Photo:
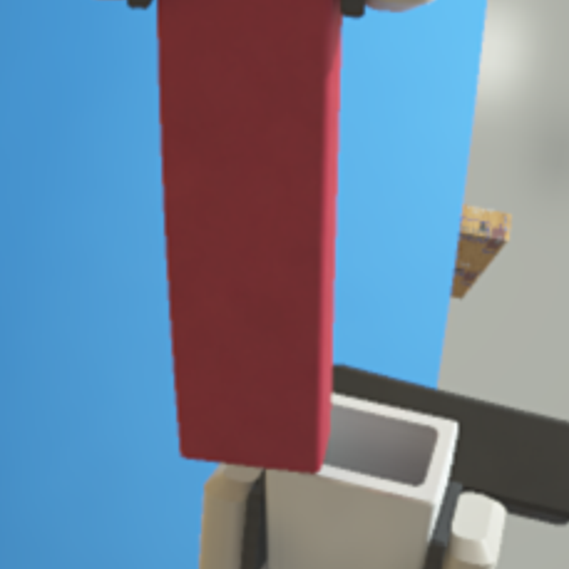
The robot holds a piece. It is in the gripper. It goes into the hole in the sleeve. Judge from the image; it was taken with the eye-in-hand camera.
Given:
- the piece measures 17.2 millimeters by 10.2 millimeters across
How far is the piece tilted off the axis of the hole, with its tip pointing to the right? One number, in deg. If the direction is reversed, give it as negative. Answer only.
1
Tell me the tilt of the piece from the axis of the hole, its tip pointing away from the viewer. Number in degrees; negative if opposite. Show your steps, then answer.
If it were straight, the piece would be seen about 43° from end-on
It's seen about 53° from end-on
Its tail end leans 53 - 43 = 10° away from the viewer, so its tip points toward the viewer
Answer: -10
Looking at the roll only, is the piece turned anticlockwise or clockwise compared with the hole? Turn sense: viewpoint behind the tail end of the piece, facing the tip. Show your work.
Across its tip, its midline runs from (188, 433) to (326, 449)
Matched to the hole, that would run from (192, 427) to (323, 455)
So it's rolled about 9° anticlockwise
Answer: Anticlockwise
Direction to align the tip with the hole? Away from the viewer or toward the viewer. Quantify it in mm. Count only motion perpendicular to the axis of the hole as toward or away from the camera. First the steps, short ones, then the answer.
Tip at (256, 441), hole at (364, 441)
Gap along the axis ≈ 3.6 mm
Pushed straight in, it lands at (256, 460)
Its miss has a component of 23.7 px toward the viewer
Scale that way ≈ 5.81 px/mm
Offset = 23.7 / 5.81 = 4.1 mm
Answer: 4.1 mm away
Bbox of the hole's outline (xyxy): [284, 397, 440, 488]
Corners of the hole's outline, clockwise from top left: (310, 397), (440, 428), (423, 488), (284, 454)
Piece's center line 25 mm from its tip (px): (252, 256)
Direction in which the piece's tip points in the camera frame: [-0.03, 0.93, 0.37]
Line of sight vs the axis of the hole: 43°
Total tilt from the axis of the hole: 11°
